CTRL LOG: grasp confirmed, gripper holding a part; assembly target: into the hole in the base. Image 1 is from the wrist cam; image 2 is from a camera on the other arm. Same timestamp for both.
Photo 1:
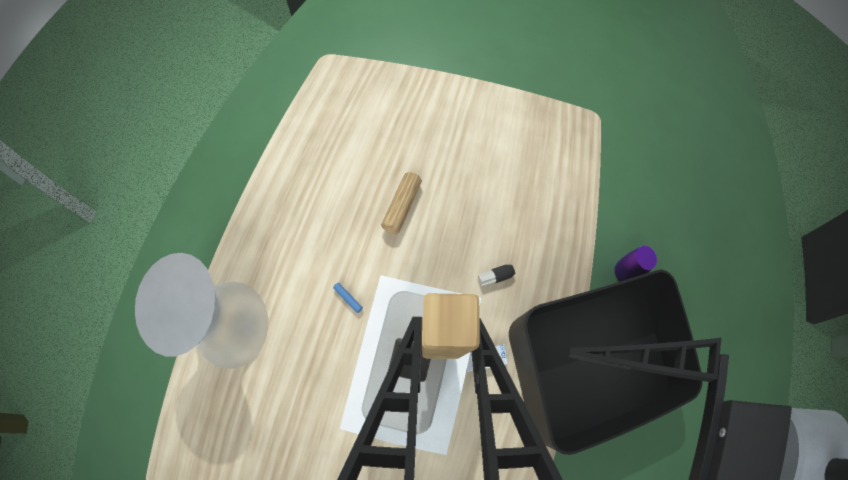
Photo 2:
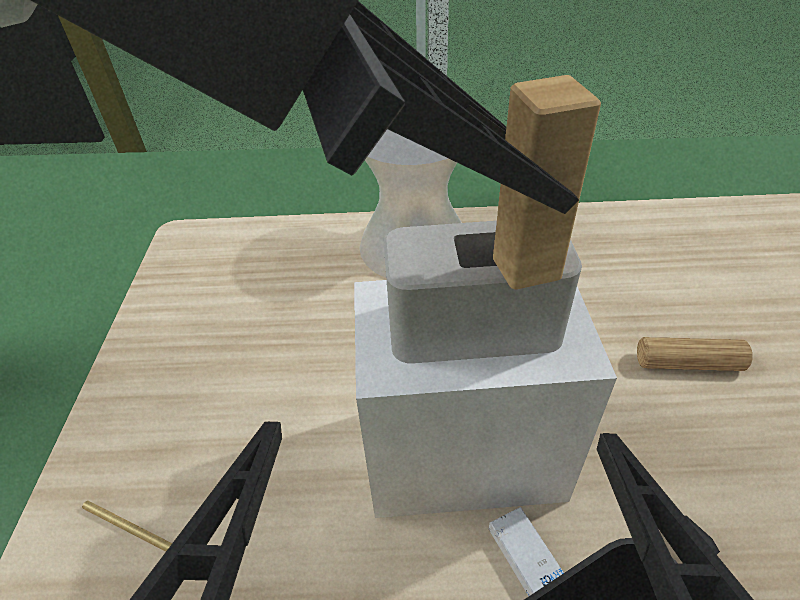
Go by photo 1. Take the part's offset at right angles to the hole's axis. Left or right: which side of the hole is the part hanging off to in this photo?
right
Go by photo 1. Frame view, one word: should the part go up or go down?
down
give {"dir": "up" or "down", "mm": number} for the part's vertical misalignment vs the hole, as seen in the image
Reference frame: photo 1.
{"dir": "up", "mm": 11}
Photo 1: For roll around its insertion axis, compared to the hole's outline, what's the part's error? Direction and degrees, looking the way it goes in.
Counterclockwise 11.2°
